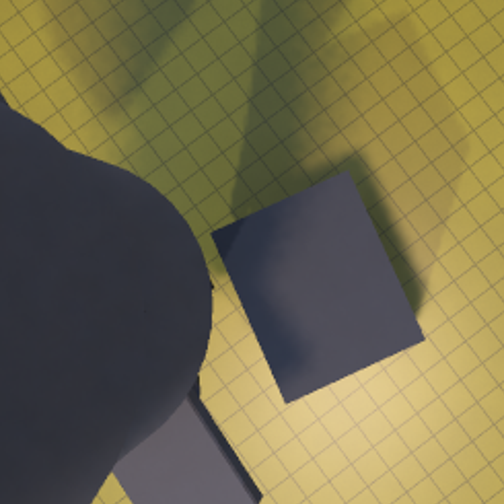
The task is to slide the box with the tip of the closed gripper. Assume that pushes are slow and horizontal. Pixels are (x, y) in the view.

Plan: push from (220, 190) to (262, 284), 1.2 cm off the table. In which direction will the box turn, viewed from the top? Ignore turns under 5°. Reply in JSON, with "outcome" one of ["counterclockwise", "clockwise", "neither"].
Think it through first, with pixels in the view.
In the view, it goes mostly down.
The center of mass is at (323, 282).
The push's line passes left of the center of mass.
Pushing down, left of the center of mass, turns it counterclockwise.
Answer: {"outcome": "counterclockwise"}
